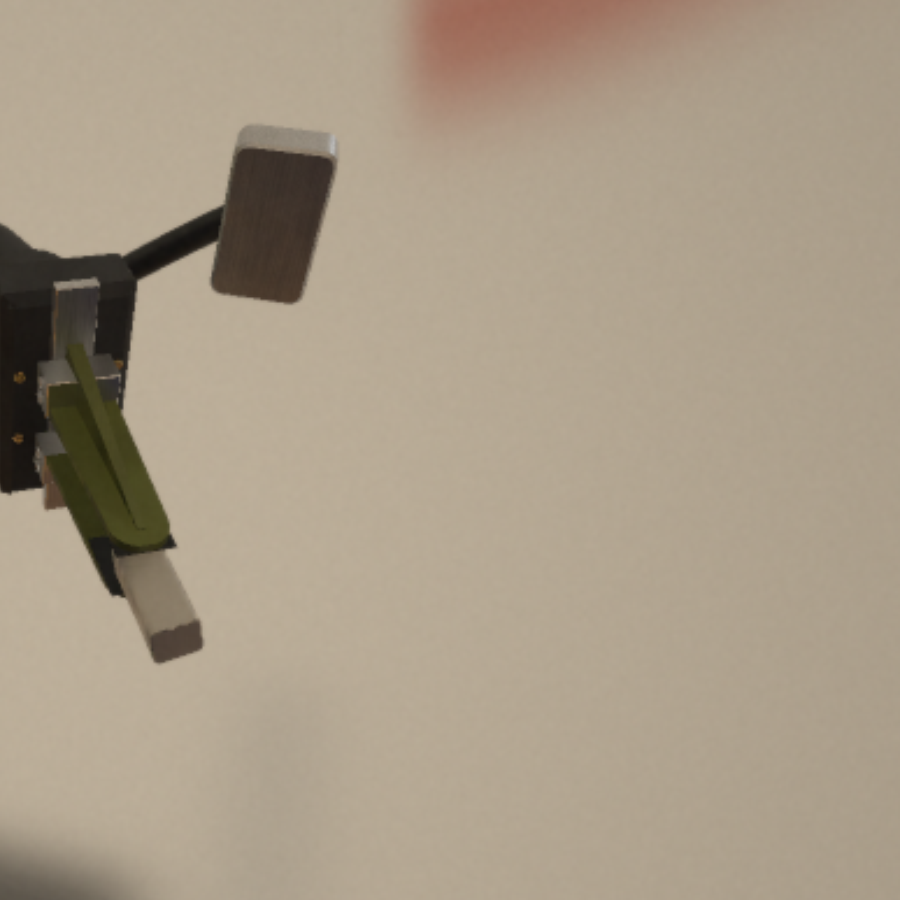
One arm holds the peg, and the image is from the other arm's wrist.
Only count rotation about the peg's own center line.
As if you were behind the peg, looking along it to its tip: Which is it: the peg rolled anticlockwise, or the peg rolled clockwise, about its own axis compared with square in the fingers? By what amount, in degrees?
Clockwise, 12.9°
